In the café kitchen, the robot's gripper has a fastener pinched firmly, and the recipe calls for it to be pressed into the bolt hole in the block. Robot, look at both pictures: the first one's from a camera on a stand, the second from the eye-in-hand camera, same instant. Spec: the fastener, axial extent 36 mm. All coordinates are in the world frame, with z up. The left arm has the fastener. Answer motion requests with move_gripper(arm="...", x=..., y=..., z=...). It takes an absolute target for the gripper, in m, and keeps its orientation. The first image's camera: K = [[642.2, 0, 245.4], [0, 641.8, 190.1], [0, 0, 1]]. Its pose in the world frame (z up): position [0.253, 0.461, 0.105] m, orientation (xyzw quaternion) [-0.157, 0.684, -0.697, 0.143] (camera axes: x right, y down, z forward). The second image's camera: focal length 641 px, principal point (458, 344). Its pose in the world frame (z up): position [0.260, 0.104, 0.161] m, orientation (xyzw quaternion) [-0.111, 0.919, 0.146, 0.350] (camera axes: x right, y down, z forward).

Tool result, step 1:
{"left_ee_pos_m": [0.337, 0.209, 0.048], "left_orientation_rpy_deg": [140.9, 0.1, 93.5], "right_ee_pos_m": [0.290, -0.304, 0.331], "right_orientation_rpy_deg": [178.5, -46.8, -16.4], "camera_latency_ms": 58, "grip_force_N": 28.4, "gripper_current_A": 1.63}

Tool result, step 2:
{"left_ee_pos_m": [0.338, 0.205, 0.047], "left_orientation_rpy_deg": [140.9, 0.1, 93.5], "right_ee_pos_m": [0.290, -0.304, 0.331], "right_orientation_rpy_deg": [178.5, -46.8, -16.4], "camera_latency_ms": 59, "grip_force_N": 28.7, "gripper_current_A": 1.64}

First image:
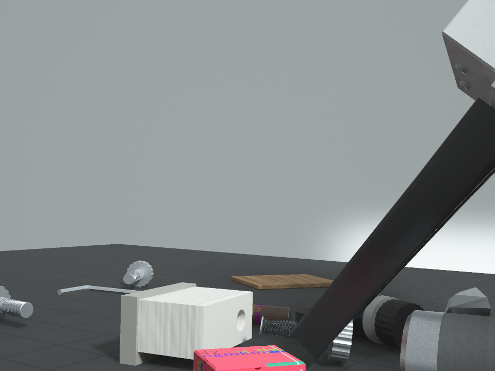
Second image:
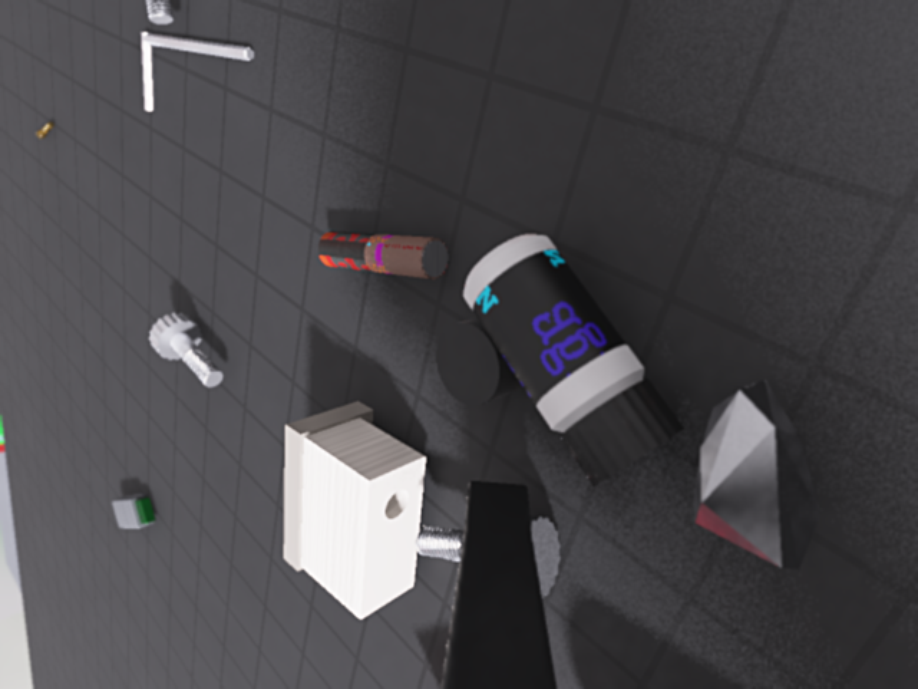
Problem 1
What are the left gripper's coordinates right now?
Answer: [0.338, 0.205, 0.047]
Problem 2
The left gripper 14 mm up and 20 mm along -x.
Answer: move_gripper(arm="left", x=0.318, y=0.205, z=0.061)
